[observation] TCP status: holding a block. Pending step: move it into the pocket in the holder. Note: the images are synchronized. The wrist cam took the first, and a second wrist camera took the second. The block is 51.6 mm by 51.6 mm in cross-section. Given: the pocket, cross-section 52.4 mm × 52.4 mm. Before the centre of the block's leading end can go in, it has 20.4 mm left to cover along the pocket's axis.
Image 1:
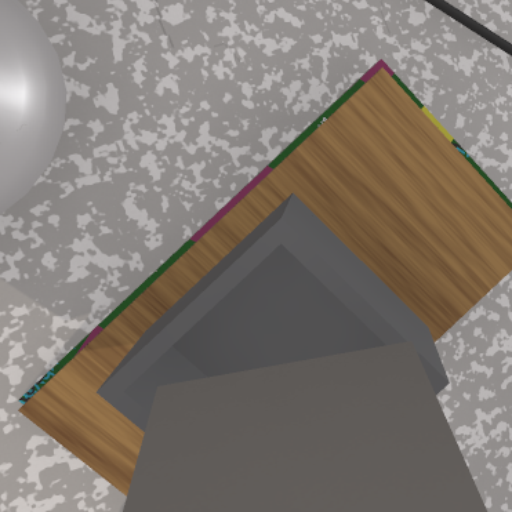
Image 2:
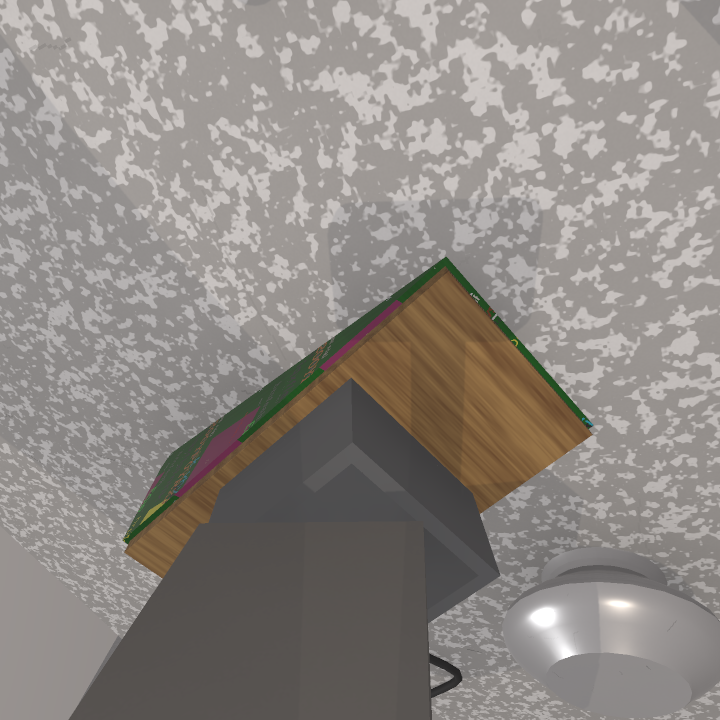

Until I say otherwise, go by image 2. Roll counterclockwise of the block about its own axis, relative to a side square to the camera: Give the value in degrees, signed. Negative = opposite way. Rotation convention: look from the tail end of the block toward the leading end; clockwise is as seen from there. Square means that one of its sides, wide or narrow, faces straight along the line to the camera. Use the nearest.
16

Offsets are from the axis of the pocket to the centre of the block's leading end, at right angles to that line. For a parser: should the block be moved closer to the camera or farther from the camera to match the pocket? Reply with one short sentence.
It should be moved farther from the camera.

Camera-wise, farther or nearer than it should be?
Nearer

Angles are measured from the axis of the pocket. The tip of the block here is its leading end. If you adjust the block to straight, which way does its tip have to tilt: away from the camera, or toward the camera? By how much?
Toward the camera, 8 degrees

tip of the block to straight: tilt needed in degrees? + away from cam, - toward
-8°

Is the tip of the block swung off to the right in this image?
Yes.
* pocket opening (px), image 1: (279, 387)
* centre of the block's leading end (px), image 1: (303, 462)
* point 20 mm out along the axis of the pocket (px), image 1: (270, 432)
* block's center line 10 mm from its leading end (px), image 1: (306, 498)
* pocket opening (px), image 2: (347, 574)
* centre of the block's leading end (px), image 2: (319, 615)
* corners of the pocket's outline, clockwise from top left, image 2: (214, 572), (351, 463), (478, 575), (344, 665)
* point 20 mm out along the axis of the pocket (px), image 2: (347, 636)
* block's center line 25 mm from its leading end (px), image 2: (298, 708)
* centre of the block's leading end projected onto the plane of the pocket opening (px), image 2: (322, 554)
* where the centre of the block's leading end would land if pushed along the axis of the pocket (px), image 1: (307, 413)

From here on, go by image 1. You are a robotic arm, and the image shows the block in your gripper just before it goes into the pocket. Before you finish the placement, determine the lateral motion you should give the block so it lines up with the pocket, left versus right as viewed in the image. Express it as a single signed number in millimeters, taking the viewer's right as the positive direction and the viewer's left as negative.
-8 mm

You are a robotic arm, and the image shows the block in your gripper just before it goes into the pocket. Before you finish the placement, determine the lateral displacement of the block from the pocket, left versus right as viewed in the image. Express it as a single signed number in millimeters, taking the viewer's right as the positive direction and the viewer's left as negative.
+8 mm
